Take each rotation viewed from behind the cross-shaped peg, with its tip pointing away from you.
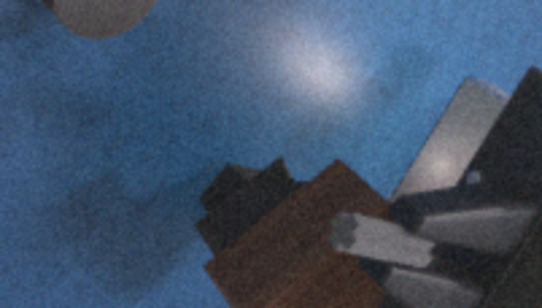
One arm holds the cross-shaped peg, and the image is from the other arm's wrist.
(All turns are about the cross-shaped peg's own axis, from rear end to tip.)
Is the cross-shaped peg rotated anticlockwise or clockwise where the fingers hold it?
anticlockwise

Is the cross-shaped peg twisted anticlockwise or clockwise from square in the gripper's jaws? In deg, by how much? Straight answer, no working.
anticlockwise, 16°
